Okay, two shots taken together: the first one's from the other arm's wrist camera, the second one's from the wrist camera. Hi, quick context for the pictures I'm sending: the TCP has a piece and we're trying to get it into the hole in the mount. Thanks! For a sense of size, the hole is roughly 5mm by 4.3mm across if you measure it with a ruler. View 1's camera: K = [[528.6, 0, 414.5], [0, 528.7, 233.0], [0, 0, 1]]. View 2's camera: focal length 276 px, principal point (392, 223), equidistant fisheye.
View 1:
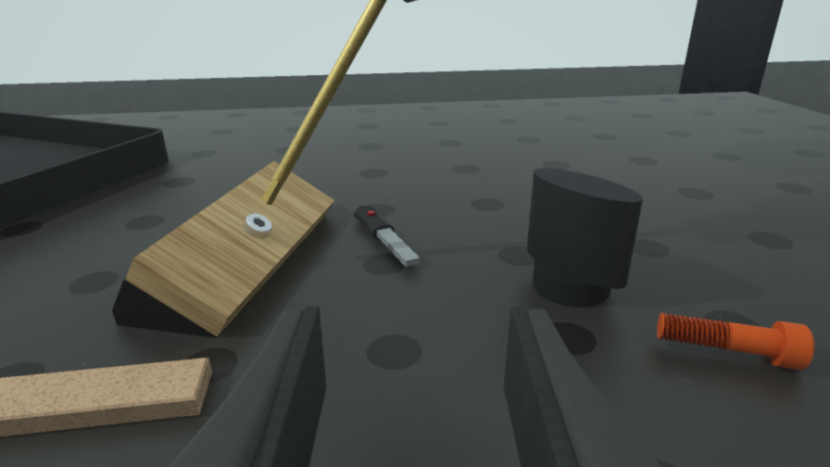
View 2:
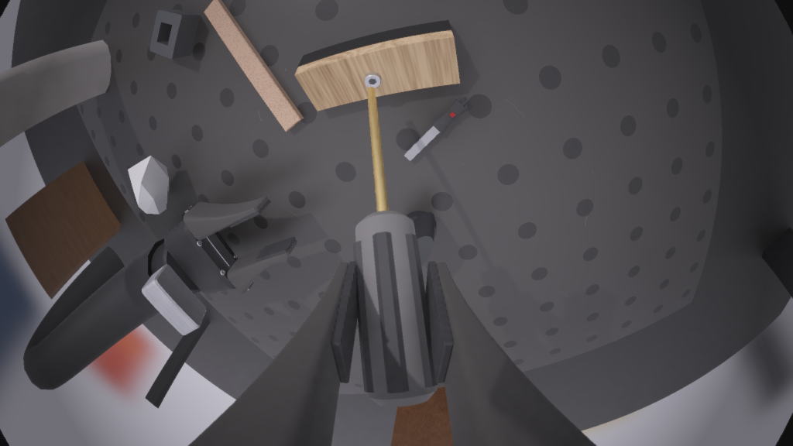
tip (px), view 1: (266, 201)
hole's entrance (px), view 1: (259, 222)
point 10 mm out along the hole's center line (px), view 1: (270, 201)
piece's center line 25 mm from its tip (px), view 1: (298, 144)
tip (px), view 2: (371, 89)
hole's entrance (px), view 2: (372, 82)
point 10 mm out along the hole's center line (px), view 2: (371, 92)
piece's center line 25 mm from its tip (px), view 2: (373, 118)
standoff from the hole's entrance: 9 mm
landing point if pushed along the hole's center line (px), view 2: (372, 80)
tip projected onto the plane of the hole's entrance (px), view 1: (257, 220)

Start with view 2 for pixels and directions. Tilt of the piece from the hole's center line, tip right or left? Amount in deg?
7° left

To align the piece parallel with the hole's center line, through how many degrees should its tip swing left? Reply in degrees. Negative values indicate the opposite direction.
-7

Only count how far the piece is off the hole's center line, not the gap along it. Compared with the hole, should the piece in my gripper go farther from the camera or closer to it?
It should go farther from the camera.

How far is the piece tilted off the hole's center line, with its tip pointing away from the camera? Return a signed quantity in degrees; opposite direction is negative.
3

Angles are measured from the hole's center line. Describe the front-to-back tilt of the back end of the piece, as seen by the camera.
Leaning toward the camera
